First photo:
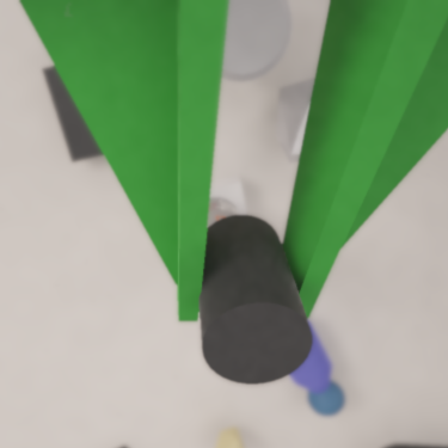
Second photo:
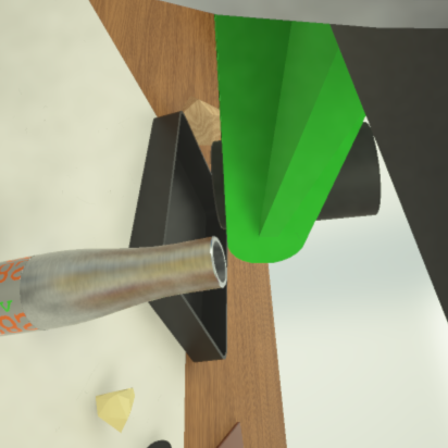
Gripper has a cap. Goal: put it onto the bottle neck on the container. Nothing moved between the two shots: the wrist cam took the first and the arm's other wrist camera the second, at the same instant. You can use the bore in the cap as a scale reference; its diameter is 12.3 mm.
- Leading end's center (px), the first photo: [238, 251]
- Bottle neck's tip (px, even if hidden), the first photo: [241, 350]
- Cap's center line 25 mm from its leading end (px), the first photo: [256, 344]
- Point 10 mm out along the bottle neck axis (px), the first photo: [247, 378]
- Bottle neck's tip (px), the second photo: [219, 261]
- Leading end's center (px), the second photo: [217, 185]
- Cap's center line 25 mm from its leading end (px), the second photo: [366, 168]
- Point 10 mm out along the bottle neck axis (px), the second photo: [263, 254]
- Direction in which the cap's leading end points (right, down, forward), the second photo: [-0.98, 0.11, 0.17]
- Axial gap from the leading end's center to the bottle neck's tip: 8.5 mm
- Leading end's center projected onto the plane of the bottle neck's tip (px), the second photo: [172, 195]
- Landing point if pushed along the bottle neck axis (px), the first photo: [233, 234]
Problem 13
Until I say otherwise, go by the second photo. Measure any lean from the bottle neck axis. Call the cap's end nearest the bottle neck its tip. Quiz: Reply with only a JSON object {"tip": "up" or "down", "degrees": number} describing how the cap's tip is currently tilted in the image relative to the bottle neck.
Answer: {"tip": "up", "degrees": 5}
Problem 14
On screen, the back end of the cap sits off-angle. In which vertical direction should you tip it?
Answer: Up
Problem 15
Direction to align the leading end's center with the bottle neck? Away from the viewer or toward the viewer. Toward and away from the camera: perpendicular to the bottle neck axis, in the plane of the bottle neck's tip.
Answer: Away
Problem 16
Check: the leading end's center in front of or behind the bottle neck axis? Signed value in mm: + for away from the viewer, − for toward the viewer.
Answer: -23.8
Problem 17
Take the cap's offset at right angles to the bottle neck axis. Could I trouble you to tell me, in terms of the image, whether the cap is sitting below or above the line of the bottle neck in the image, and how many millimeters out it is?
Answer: Above, 14.7 mm
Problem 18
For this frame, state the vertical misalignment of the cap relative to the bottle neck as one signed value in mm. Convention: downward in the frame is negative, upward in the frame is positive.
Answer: +14.7 mm
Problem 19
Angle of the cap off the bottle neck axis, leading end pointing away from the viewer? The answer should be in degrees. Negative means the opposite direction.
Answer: -7
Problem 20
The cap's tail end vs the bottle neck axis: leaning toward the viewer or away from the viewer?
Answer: Away
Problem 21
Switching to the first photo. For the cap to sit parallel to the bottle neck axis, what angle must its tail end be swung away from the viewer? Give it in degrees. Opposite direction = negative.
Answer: -9
